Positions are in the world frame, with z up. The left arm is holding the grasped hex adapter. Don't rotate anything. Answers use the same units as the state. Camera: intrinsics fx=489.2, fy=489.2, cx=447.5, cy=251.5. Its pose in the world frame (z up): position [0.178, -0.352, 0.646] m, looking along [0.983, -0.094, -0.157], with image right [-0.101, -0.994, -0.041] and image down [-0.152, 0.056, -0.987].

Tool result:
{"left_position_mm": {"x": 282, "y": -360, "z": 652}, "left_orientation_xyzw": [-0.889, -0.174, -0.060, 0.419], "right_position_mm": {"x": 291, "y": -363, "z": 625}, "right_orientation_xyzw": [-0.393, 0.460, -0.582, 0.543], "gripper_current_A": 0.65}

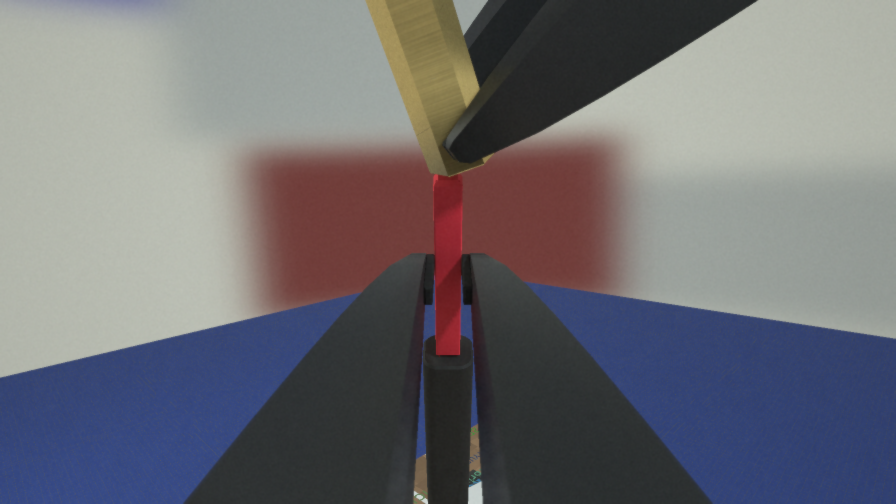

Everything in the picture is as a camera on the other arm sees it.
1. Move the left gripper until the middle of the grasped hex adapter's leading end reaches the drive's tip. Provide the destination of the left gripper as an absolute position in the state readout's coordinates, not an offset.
{"x": 283, "y": -356, "z": 649}
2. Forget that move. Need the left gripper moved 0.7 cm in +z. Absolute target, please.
{"x": 282, "y": -360, "z": 659}
